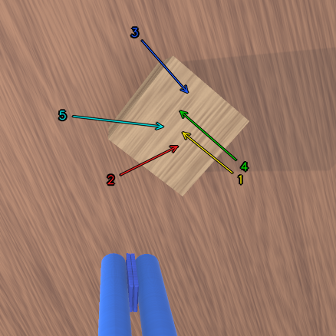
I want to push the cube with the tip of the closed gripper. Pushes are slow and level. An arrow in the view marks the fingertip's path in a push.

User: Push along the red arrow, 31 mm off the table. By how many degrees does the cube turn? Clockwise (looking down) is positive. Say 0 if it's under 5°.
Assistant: -34

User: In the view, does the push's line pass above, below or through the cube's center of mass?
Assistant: Below it

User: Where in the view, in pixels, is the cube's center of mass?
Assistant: (169, 124)

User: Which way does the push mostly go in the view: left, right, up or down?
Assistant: right

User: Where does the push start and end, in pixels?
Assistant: From (120, 174) to (177, 146)
